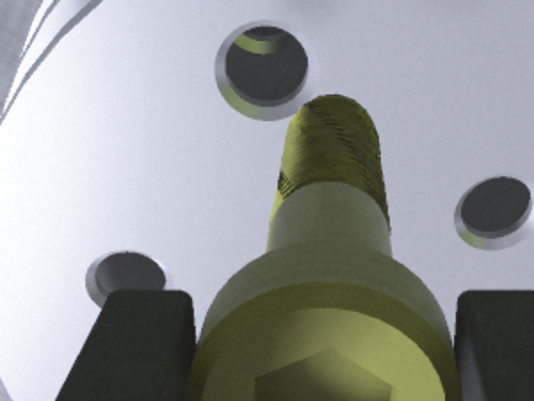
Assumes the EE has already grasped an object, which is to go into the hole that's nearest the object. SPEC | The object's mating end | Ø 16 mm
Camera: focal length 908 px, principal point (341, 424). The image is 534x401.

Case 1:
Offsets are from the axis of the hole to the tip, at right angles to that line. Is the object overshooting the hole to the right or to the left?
right
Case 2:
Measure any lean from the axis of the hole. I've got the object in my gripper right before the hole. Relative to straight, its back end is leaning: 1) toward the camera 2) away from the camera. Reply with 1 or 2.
1
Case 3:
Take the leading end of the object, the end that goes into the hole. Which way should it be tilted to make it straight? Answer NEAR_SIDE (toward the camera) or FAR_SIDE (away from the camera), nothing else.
NEAR_SIDE
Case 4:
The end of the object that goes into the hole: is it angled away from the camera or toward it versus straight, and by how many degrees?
Away from the camera, 15°
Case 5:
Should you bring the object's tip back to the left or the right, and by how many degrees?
The left, 4°
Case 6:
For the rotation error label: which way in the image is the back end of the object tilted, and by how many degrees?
Left, 4°
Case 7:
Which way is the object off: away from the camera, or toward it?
toward
